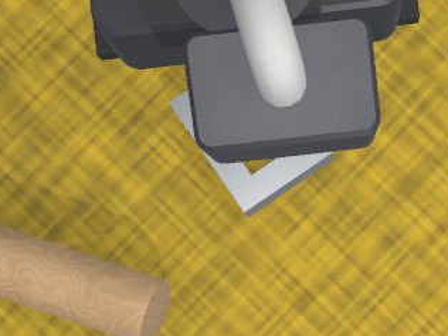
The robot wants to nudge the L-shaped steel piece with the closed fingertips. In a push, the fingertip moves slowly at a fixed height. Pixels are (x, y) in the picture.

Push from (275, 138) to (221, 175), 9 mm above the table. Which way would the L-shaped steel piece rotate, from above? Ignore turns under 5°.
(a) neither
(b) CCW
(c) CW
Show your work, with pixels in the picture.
In the picture, it goes mostly left.
The center of mass is at (247, 158).
The push's line passes through the center of mass.
Pushing left, through the center of mass, slides it with almost no turn.
Answer: a
